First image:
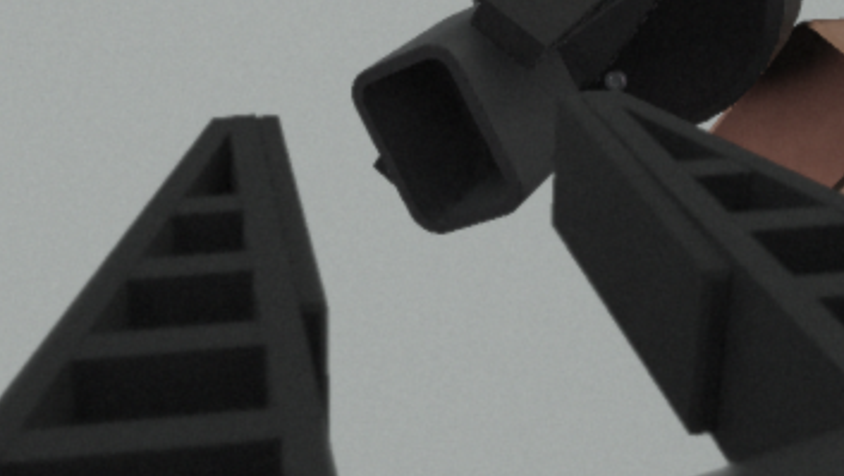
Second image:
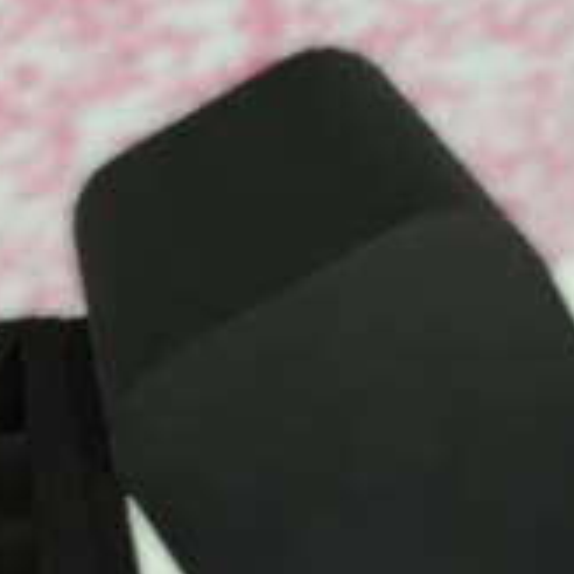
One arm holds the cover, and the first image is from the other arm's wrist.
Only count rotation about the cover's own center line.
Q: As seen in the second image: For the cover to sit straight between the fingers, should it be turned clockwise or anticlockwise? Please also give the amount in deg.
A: 28 deg clockwise
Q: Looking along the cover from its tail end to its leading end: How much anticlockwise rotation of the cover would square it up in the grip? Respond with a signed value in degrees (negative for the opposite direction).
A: -28
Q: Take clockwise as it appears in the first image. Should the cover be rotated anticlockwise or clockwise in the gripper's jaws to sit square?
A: anticlockwise
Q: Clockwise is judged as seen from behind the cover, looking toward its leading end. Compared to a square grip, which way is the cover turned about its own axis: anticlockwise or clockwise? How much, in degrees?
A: 28 deg anticlockwise
